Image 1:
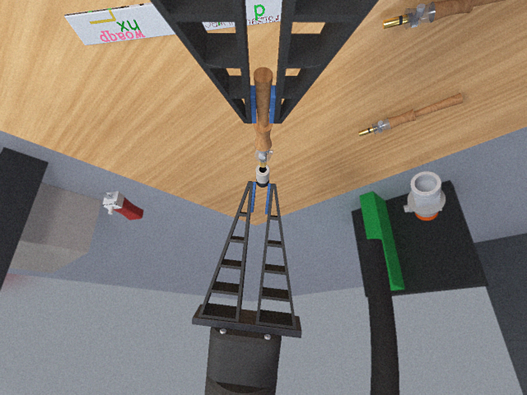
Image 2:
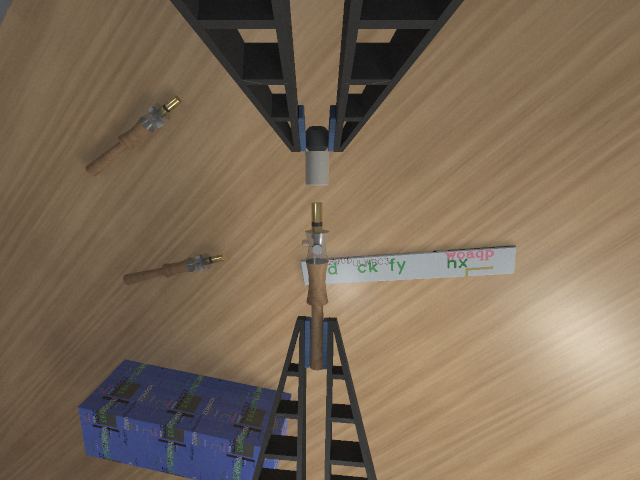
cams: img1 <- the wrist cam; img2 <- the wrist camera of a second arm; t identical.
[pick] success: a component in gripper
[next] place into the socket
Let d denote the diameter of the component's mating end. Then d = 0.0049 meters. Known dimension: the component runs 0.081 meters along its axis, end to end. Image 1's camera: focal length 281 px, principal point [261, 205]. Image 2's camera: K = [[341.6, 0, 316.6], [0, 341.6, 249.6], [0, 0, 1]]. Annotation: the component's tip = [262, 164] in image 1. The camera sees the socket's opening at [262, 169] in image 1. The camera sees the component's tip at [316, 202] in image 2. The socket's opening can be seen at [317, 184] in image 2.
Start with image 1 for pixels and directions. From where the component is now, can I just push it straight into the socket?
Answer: Yes. It's lined up and straight, so slide it straight in.
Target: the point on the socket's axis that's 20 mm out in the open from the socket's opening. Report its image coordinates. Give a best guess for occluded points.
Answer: [262, 155]
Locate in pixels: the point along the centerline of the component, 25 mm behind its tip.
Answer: [263, 145]
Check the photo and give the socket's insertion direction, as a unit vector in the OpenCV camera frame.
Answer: [0.00, 0.32, 0.95]
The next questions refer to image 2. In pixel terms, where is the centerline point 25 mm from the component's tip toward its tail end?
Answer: [317, 257]
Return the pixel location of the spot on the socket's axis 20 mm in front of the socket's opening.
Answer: [317, 230]
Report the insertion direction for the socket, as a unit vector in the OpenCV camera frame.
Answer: [0.00, -0.97, -0.24]
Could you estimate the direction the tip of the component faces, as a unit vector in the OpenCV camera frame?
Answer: [0.00, -0.97, -0.24]
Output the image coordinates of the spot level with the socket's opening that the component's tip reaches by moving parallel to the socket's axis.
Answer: [316, 184]
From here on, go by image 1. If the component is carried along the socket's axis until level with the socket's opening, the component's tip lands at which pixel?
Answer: [262, 169]
